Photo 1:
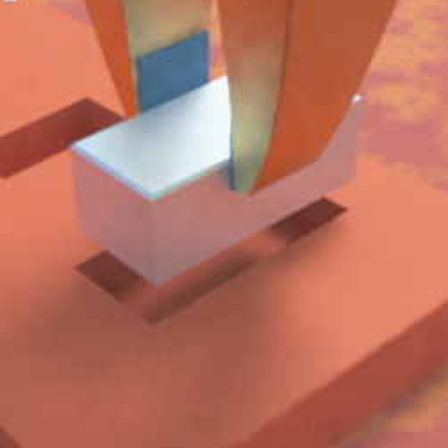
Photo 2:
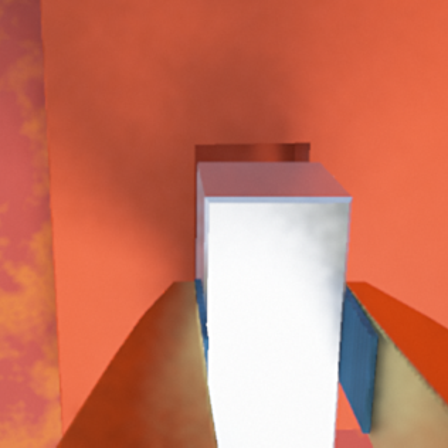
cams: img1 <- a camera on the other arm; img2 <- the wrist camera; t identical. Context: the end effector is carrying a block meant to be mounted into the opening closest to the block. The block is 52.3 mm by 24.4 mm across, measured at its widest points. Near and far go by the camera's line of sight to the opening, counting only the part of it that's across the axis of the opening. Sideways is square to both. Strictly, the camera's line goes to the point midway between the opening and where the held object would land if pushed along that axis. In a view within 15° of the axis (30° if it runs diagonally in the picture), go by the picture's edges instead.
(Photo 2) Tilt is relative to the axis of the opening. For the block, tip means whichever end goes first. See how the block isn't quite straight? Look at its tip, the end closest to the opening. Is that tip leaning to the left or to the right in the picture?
Right
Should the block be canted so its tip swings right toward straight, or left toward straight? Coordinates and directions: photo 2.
Left
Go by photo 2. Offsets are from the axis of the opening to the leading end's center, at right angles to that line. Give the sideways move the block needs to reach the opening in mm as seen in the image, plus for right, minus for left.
+1.1 mm
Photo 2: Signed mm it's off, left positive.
1.1 mm
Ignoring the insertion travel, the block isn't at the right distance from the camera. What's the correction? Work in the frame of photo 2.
Bring it closer to the camera.
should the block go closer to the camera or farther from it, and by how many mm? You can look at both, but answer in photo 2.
closer to the camera, 0.8 mm
